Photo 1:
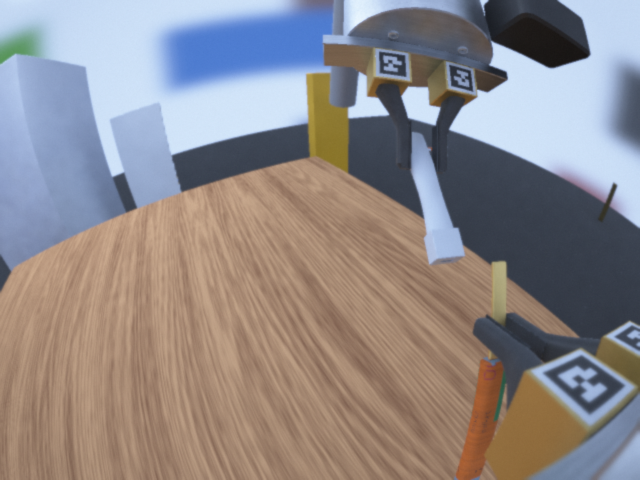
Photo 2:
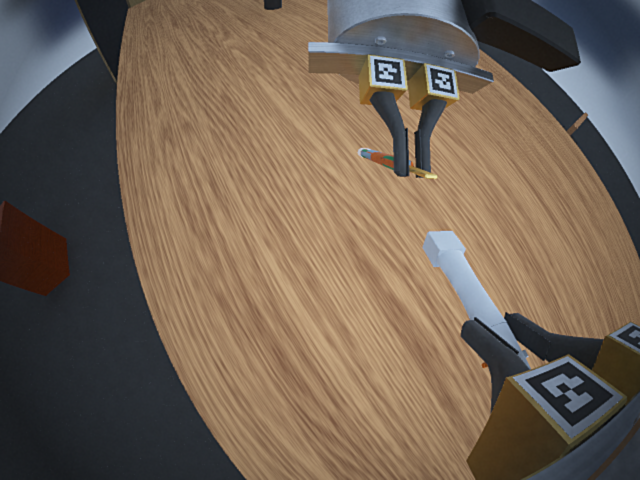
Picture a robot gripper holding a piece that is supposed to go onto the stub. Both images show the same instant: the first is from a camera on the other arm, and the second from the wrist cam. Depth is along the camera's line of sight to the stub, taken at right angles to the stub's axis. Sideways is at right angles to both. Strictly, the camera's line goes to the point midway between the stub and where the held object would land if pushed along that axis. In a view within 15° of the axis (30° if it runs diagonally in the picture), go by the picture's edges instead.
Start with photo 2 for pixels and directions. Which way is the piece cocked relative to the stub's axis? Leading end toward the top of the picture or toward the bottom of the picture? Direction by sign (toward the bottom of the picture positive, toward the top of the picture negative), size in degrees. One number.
-12
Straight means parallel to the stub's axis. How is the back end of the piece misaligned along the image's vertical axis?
Tilted down
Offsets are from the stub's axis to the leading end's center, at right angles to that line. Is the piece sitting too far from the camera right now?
Yes
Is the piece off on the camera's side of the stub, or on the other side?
the other side
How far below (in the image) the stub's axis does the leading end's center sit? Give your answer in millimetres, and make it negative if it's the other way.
20.2
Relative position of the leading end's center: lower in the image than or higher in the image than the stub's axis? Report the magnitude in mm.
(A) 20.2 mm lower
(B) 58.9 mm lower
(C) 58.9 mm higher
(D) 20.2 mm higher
A
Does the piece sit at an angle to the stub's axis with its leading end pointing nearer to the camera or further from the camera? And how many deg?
10 degrees nearer
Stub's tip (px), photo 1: (498, 261)
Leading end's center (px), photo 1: (447, 260)
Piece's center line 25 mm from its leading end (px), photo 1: (433, 204)
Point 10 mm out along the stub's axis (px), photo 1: (496, 229)
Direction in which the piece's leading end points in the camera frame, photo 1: [0.07, 0.92, -0.37]
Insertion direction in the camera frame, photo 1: [0.01, 0.99, -0.12]
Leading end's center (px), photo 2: (437, 239)
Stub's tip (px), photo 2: (431, 176)
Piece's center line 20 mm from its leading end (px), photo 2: (459, 272)
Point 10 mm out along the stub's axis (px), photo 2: (443, 181)
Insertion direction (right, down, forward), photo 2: [-0.06, -0.39, 0.92]
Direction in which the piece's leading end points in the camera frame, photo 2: [-0.11, -0.62, 0.78]
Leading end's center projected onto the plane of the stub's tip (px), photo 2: (435, 237)
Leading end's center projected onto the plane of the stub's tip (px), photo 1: (447, 264)
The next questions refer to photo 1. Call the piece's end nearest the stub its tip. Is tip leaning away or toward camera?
toward
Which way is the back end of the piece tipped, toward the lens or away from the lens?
Away from the lens
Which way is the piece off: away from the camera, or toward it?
away
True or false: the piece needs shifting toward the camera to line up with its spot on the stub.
True
